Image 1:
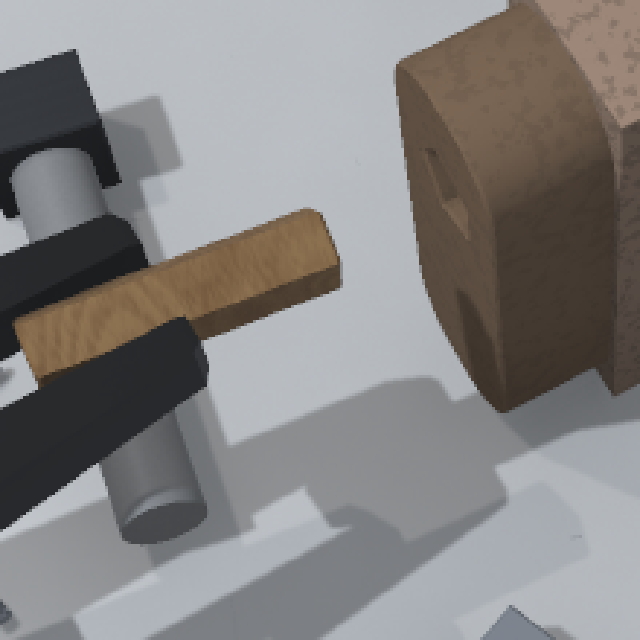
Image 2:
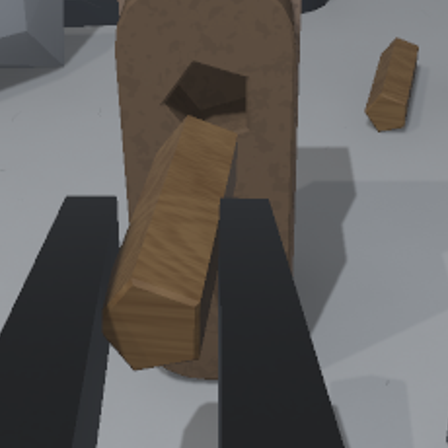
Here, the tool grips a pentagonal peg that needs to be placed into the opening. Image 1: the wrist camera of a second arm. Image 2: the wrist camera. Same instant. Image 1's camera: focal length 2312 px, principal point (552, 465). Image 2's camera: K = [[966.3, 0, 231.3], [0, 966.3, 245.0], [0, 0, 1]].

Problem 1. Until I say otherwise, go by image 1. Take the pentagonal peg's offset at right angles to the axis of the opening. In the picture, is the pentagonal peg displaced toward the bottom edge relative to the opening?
No
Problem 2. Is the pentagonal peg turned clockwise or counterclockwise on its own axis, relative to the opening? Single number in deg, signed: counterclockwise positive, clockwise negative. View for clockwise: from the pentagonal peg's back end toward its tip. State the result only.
-2
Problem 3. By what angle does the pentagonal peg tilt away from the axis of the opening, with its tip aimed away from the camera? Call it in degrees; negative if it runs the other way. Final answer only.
1
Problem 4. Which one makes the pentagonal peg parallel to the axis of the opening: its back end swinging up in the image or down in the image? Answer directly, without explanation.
down
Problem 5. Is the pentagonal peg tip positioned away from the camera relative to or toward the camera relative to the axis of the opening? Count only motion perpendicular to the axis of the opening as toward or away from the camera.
toward
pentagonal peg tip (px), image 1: (328, 243)
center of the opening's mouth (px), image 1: (446, 191)
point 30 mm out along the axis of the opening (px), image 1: (256, 286)
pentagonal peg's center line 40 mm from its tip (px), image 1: (56, 347)
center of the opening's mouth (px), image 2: (209, 104)
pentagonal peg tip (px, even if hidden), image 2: (201, 153)
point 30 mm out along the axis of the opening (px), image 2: (201, 200)
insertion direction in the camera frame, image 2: [0.02, -0.56, 0.83]
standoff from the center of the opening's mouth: 18.4 mm
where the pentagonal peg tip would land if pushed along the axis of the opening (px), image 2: (206, 99)
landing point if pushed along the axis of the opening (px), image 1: (444, 186)
